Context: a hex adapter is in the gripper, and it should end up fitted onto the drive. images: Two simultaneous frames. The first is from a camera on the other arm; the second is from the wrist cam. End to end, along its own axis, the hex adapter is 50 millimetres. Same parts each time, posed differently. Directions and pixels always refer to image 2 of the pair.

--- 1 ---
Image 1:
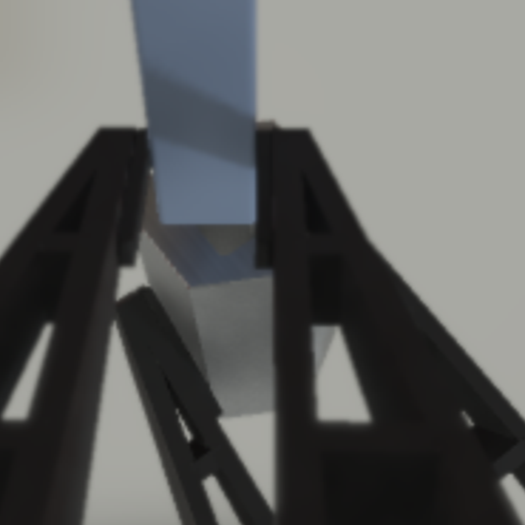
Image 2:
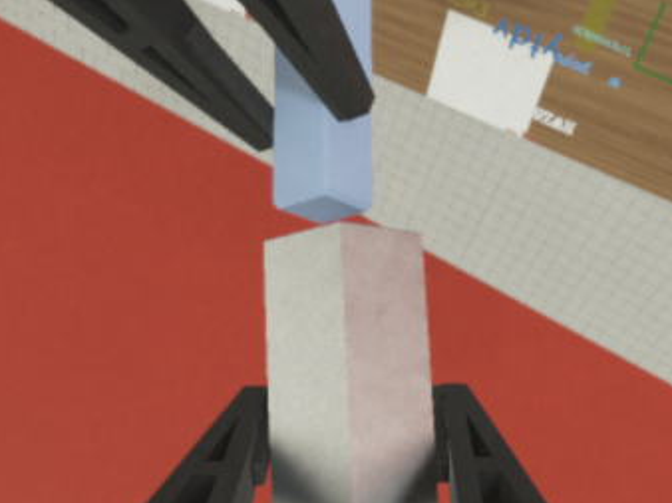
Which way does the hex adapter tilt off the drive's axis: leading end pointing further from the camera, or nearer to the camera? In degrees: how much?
Further, 2 deg

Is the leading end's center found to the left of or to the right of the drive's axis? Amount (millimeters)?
Right, 4 mm
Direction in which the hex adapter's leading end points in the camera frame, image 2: [-0.06, -0.98, 0.18]

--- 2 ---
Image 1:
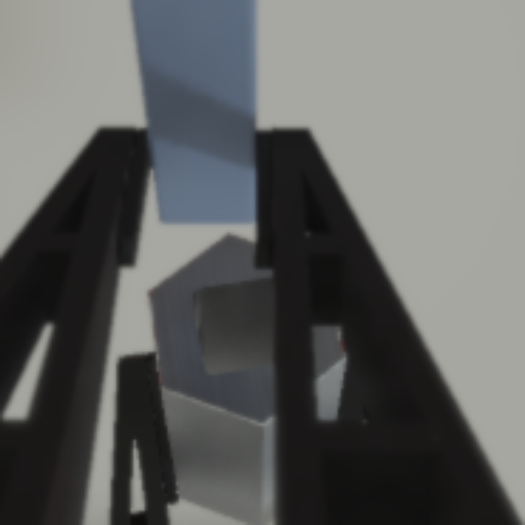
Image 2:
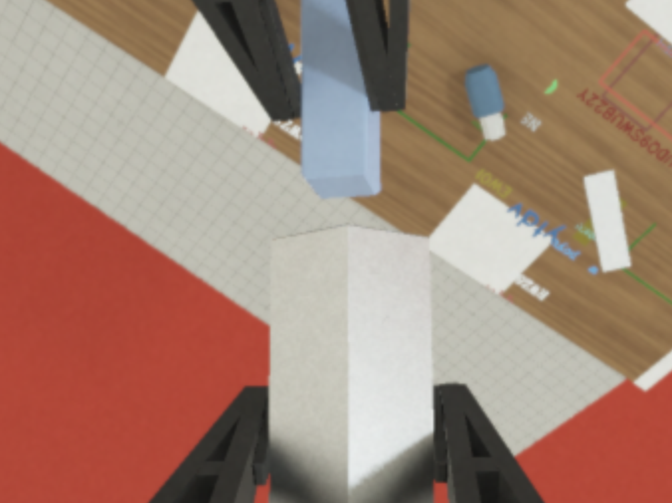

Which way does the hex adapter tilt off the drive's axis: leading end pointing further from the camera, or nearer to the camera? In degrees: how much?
0 deg

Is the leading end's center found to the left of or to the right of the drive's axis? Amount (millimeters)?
Right, 2 mm
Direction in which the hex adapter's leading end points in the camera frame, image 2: [-0.01, -0.99, 0.14]

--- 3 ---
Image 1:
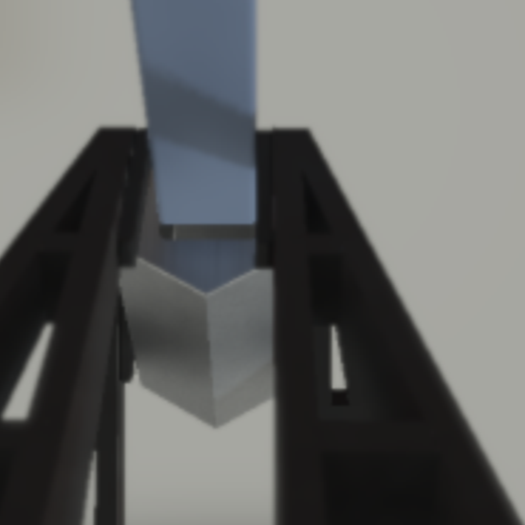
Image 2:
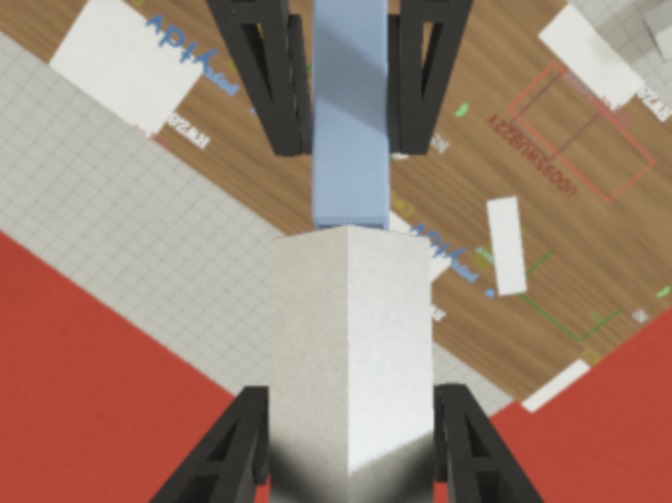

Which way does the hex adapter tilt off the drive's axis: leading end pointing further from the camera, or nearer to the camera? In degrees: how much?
0 deg

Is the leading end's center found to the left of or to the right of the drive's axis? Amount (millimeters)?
0 mm
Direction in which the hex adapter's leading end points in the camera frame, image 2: [-0.01, -0.99, 0.14]
